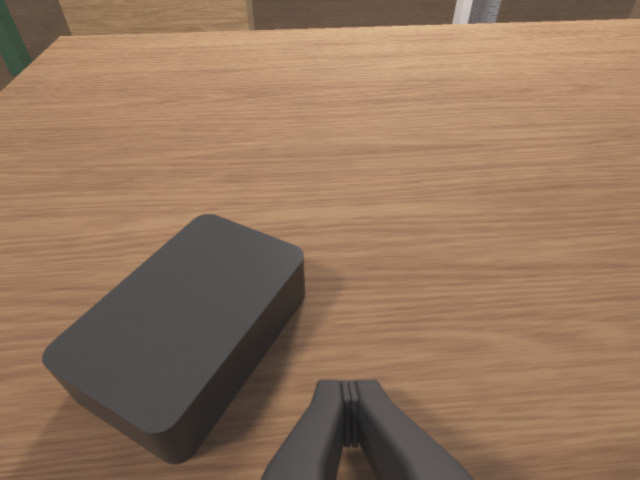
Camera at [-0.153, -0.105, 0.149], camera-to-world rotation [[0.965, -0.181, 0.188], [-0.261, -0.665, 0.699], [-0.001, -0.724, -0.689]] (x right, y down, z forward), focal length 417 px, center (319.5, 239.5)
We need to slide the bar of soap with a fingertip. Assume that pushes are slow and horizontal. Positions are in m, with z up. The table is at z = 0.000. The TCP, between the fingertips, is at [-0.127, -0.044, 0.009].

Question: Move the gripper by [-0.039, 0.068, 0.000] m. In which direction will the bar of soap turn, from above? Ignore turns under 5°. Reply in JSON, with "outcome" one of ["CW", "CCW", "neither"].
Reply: {"outcome": "CCW"}

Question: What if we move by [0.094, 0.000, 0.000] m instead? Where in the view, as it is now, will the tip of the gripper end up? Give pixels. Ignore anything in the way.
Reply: [579, 339]

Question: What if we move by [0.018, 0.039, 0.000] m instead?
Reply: [358, 303]
